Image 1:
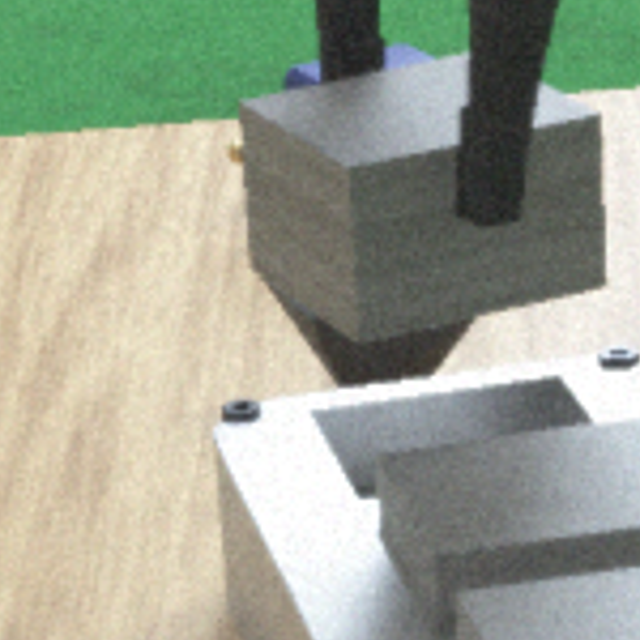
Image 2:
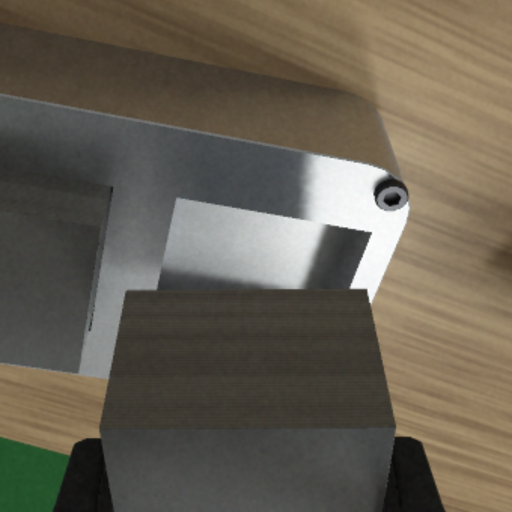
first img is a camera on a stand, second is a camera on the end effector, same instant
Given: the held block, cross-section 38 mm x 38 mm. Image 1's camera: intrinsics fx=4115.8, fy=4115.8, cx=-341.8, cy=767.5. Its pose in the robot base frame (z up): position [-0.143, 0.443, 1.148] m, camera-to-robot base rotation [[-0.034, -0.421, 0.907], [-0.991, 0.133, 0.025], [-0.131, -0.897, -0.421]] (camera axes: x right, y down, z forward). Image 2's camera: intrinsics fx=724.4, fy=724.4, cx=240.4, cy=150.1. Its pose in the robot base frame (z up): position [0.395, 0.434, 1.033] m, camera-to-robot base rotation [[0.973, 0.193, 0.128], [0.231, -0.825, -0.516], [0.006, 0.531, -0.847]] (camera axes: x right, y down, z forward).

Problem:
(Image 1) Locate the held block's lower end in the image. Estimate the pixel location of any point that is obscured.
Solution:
[424, 278]
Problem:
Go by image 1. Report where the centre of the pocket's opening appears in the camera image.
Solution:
[461, 435]
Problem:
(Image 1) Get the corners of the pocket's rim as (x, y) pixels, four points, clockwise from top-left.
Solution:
[306, 409], [560, 373], [627, 463], [357, 501]
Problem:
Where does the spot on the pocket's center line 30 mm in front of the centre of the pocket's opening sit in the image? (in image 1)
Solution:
[451, 241]
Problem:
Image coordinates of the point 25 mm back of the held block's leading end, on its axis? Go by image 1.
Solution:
[416, 110]
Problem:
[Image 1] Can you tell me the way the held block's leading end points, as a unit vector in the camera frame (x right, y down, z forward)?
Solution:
[0.13, 0.90, 0.43]
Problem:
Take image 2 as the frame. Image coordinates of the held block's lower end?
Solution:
[247, 371]
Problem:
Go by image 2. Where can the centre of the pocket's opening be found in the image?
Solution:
[253, 288]
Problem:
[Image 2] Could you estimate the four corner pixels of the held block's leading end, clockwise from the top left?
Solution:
[125, 289], [367, 288], [350, 440], [145, 441]
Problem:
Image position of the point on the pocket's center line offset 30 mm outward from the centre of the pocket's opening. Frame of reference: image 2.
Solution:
[256, 410]
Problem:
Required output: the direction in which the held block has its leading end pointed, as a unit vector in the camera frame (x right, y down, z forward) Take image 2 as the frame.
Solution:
[0.00, -0.53, 0.85]
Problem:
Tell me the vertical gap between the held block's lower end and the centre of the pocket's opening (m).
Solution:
0.026 m
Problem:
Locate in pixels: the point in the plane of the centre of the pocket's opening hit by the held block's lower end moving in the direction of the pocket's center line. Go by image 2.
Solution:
[245, 269]
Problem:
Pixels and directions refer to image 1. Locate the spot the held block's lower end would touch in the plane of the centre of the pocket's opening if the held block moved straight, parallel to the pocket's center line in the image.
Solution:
[433, 446]
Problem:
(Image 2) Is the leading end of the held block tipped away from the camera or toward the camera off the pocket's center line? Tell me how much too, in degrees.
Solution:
0°
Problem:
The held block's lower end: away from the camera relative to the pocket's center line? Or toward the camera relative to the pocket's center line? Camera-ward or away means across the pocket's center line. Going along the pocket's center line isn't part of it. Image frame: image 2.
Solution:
toward
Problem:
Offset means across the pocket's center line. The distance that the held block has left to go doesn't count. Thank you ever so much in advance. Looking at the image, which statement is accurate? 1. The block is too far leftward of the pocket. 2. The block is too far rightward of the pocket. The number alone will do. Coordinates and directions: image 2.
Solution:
1
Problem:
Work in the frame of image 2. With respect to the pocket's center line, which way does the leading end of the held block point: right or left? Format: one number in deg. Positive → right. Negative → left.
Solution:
0
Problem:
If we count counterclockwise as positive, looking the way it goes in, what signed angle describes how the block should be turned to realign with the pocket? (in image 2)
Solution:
-13°
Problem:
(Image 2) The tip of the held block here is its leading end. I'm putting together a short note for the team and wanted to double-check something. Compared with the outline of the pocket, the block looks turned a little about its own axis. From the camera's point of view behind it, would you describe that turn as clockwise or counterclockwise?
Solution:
Counterclockwise
